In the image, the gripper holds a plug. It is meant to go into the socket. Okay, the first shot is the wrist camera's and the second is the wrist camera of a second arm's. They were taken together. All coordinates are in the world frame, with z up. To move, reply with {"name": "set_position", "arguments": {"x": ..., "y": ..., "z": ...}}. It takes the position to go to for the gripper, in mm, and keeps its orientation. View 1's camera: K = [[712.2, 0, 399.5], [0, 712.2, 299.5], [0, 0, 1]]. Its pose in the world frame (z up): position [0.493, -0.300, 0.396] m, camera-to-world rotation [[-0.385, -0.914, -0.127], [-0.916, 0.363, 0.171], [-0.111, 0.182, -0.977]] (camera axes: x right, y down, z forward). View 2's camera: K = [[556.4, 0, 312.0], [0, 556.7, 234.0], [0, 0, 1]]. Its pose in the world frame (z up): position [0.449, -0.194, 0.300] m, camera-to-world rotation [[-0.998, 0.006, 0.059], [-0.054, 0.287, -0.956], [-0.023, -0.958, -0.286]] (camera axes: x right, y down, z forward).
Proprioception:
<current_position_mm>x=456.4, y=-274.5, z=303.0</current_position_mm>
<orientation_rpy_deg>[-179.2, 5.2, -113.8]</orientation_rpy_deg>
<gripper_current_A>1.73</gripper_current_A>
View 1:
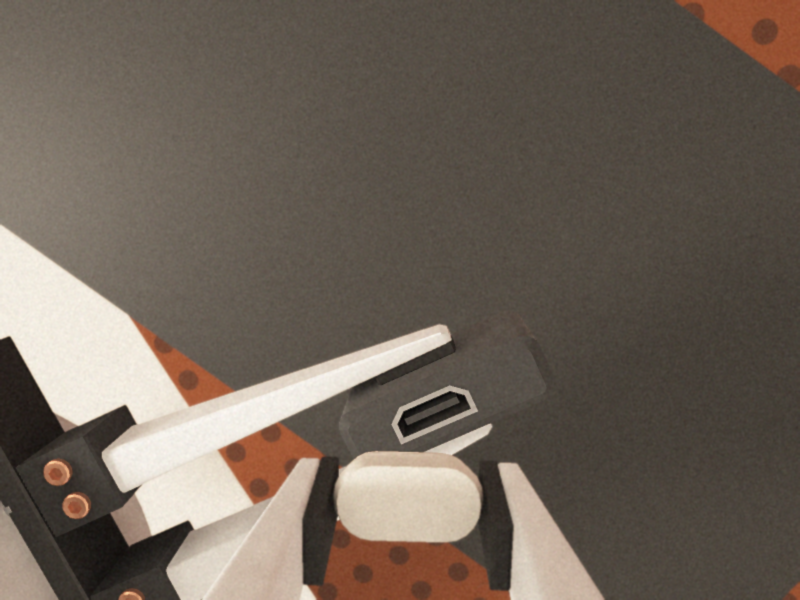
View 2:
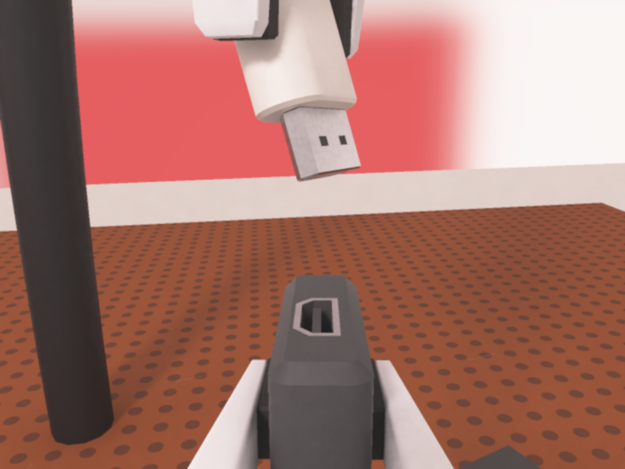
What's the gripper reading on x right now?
456.4
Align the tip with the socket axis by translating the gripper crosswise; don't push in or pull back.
{"name": "set_position", "arguments": {"x": 458.2, "y": -279.9, "z": 302.6}}
